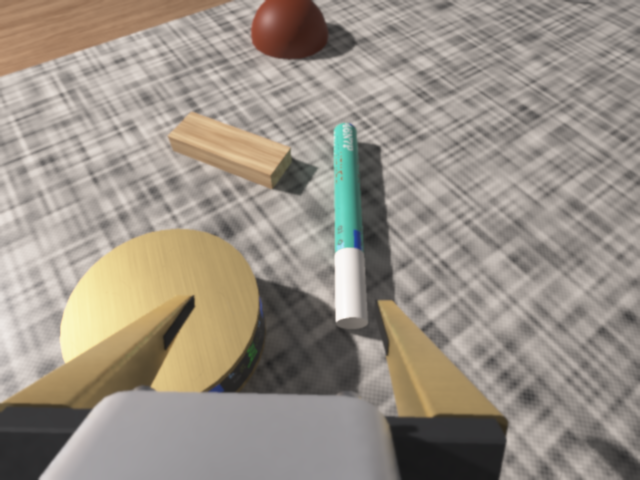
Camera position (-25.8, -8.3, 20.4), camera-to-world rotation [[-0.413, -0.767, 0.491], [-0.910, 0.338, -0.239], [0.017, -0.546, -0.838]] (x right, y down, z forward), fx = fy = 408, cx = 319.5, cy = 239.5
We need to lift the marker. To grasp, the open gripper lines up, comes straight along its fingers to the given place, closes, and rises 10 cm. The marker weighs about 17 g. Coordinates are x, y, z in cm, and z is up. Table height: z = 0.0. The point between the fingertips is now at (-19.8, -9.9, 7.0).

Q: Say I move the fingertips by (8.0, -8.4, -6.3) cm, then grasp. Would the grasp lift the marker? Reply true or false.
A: true

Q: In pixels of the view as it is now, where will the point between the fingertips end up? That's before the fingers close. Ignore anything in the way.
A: (367, 188)

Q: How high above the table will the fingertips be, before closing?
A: 0.7 cm
